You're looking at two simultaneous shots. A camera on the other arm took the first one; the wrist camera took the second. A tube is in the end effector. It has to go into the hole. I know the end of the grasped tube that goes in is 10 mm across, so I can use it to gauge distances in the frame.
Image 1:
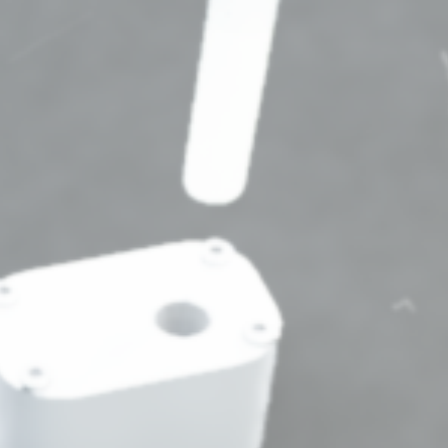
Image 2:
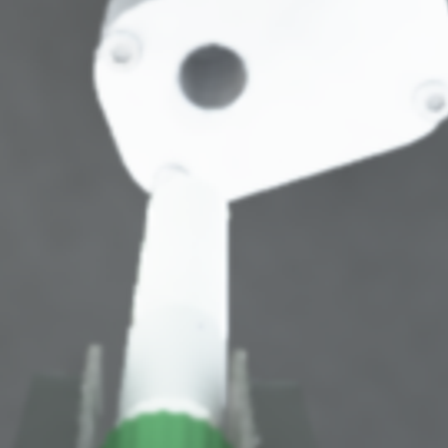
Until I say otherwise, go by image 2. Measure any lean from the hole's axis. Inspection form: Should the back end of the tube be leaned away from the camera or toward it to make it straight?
The back end should be leaned 2.9° toward the camera.

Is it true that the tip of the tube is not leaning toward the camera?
No

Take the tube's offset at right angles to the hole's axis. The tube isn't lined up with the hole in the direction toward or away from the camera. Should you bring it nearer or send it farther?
Nearer
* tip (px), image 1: (212, 186)
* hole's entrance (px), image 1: (182, 315)
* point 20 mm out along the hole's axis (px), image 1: (190, 227)
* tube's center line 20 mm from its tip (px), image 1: (229, 84)
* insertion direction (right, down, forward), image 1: [0.03, 0.66, 0.75]
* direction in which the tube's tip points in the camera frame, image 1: [-0.03, 0.70, 0.72]
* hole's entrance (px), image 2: (213, 79)
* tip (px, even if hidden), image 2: (188, 207)
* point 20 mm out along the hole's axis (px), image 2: (219, 125)
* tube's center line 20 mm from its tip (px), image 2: (182, 286)
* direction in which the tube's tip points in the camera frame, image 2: [0.06, -0.39, 0.92]
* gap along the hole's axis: 20 mm
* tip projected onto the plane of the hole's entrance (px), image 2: (186, 152)
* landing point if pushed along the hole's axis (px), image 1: (203, 274)
